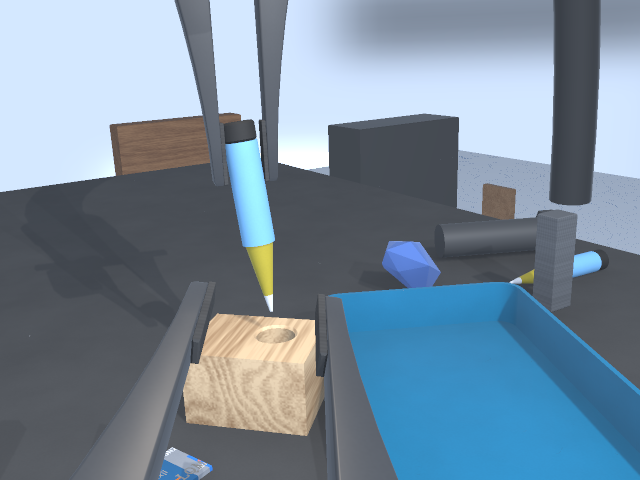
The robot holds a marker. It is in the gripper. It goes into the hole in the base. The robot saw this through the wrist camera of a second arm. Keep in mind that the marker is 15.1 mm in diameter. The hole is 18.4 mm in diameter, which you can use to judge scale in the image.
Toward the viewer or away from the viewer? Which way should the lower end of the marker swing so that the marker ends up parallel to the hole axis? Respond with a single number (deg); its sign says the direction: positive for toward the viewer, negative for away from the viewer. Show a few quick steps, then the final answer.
If it were straight, the marker would be seen about 67° from end-on
It's seen about 72° from end-on
Its back end leans 72 - 67 = 5° away from the viewer, so its lower end points toward the viewer
Answer: -5
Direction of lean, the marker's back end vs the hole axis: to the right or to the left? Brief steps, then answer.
Lower end at (271, 311)
50 mm back along its center line: (252, 207)
If it were straight, that would be at (265, 207)
The difference has a component of 13.0 px to the left
At about 2.23 px/mm, that's 13.0 / 2.23 = 5.8 mm
Its back end leans asin(5.8 / 50) = 7° that way, so its lower end points to the right
Answer: Left
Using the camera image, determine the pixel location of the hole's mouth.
(275, 333)
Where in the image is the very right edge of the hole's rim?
(294, 332)
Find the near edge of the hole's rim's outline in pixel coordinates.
(276, 342)
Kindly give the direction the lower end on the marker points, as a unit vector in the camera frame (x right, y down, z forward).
[0.16, 0.96, 0.21]
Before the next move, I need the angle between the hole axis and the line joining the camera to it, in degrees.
65
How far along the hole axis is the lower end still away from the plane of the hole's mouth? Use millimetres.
12.0 mm
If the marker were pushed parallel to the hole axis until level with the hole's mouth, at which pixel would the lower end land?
(272, 334)
